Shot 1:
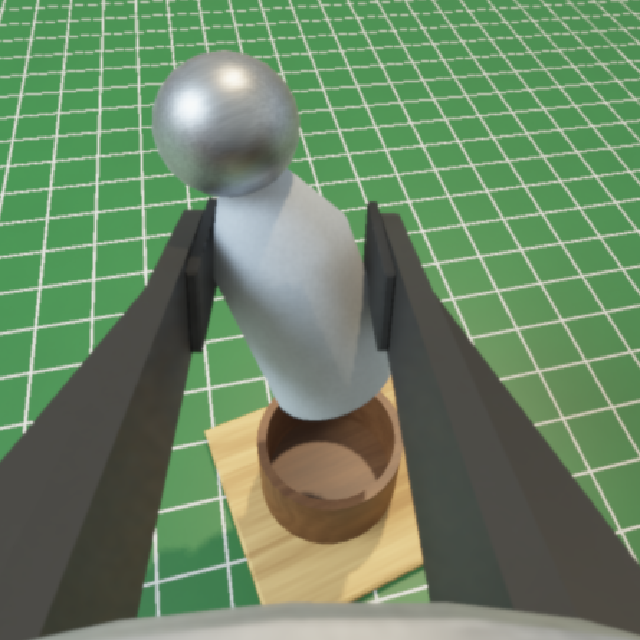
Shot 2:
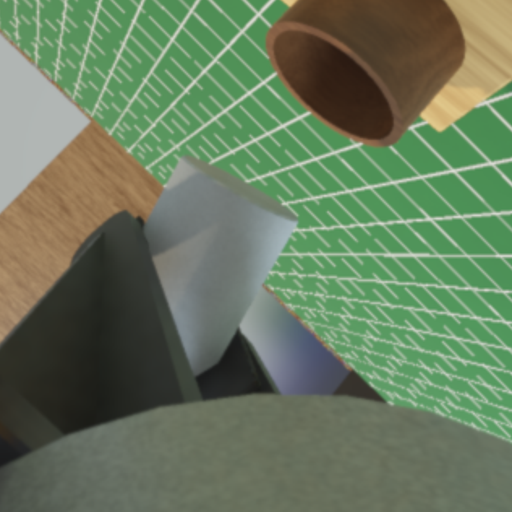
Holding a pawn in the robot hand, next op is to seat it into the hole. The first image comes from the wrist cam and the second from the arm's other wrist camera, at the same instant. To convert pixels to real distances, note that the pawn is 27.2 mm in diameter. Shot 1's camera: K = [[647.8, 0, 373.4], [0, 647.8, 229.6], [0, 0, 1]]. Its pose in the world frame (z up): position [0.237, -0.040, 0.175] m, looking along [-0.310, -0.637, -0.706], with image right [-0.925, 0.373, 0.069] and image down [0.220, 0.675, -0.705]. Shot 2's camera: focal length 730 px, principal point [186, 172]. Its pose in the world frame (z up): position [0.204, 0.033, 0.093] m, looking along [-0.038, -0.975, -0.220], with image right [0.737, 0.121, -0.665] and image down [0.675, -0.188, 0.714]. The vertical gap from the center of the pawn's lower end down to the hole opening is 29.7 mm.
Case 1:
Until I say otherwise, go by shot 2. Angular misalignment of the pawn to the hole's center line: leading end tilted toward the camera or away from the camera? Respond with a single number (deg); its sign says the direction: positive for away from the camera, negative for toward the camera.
-21
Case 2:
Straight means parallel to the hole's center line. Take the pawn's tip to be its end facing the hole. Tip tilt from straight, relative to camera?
21° toward the camera.
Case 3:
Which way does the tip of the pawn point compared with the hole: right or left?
Left
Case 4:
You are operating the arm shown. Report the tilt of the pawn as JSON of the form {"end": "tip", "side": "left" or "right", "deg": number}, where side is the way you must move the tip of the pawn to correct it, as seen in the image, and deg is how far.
{"end": "tip", "side": "right", "deg": 13}
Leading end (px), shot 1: [335, 371]
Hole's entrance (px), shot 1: [330, 435]
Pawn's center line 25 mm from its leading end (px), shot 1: [295, 280]
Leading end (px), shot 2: [240, 186]
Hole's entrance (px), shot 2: [330, 87]
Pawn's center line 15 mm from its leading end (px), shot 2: [205, 249]
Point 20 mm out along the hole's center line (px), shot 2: [271, 153]
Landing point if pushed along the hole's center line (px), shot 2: [331, 86]
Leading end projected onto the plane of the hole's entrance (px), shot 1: [331, 437]
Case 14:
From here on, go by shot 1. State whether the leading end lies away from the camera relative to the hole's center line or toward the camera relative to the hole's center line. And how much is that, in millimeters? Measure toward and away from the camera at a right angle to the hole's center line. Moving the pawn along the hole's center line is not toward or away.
0 mm
